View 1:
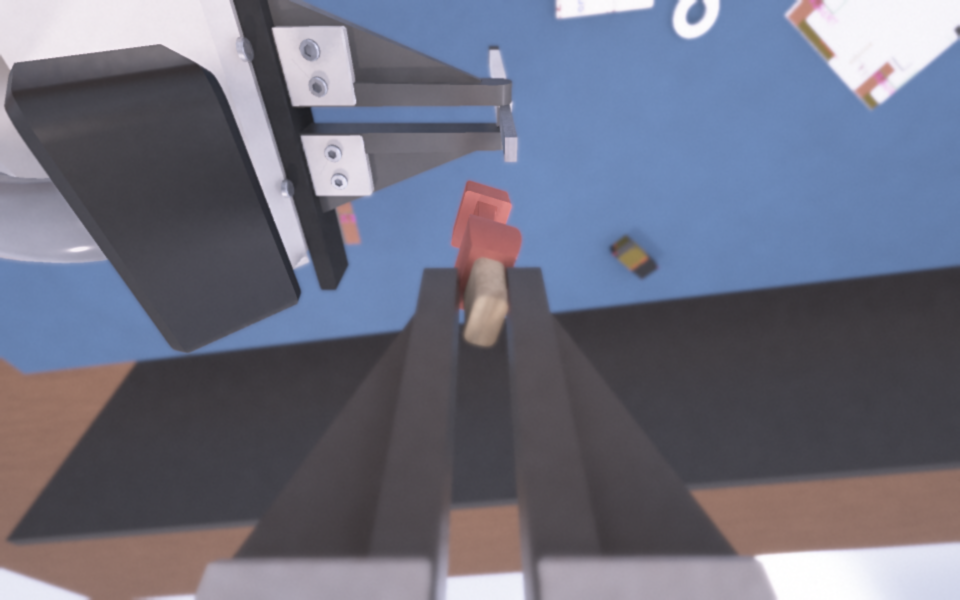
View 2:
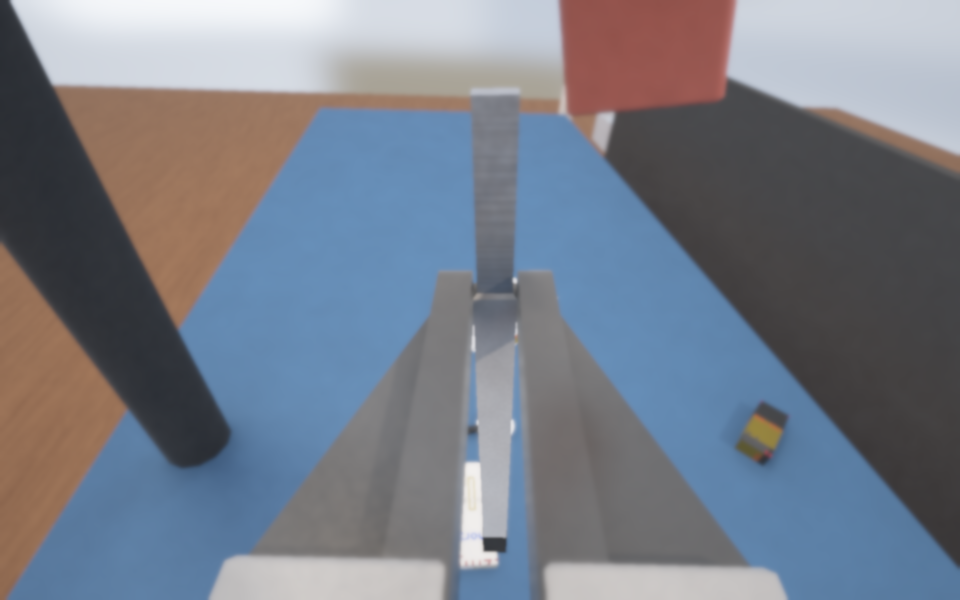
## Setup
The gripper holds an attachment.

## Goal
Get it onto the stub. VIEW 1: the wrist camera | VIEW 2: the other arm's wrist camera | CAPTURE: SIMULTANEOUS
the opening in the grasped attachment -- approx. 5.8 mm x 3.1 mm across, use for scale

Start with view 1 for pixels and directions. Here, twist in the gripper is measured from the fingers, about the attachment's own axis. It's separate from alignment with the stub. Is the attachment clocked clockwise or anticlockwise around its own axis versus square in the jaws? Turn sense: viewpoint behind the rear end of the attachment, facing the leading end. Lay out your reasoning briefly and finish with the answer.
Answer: Across its leading end, its midline runs from [459, 205] to [500, 217]
Square in the fingers, that would run from [458, 211] to [501, 211]
So it's rolled about 18° clockwise
=> clockwise

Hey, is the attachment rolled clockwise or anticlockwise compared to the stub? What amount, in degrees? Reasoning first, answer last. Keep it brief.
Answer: Across its leading end, its midline runs from [459, 205] to [500, 217]
Matched to the stub, that would run from [458, 211] to [501, 211]
So it's rolled about 18° clockwise
=> 18 degrees clockwise

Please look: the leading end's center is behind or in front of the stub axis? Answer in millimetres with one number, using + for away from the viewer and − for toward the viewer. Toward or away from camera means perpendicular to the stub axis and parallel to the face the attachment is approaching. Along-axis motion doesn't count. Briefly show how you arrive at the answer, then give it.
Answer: View 1: leading end at [480, 211], stub at [511, 150]
View 2: leading end at [643, 92], stub at [495, 91]
Let g be the gap along the axis, d the offset away from view 1's camera, and s the offset to the right in view 1
s ≈ -8.1 mm
In view 1 it looks 11.9 mm out along the axis: 0.33 g + 0.94 d + 0.12 s = 11.9
In view 2 it looks -0.3 mm out along the axis: 0.97 g + 0.02 d + 0.24 s = -0.3
Solving: g = 1.4 mm, d = 13.2 mm
=> +13.2

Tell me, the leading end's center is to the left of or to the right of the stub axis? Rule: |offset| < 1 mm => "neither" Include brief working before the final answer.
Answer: Leading end at [480, 211], stub at [511, 150]
Gap along the axis ≈ 1.4 mm
Pushed straight on, it lands at [479, 208]
Its miss has a component of 35.7 px to the left
Scale that way ≈ 4.38 px/mm
Offset = 35.7 / 4.38 = 8.2 mm
=> left

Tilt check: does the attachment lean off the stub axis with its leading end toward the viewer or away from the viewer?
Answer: away

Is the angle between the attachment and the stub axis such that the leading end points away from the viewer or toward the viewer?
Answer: away

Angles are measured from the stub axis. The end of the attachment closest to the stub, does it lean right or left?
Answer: It leans left.

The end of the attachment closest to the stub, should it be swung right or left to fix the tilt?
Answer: It should be swung right.

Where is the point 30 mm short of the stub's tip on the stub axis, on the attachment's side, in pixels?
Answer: [522, 212]

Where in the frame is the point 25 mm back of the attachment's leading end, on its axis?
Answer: [481, 249]

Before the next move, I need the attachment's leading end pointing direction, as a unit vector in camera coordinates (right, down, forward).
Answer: [-0.01, -0.46, 0.89]

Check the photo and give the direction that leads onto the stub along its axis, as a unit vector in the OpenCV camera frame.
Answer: [-0.01, -0.62, 0.79]

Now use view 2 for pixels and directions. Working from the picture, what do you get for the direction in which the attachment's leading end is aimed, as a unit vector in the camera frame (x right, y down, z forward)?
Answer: [0.20, 0.76, 0.62]

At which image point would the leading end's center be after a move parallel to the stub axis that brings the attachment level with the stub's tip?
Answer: [639, 108]

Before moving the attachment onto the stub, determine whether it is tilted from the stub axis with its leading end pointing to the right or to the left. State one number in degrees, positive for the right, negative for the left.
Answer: +10

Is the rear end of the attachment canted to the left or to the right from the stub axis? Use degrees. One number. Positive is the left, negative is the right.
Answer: +10
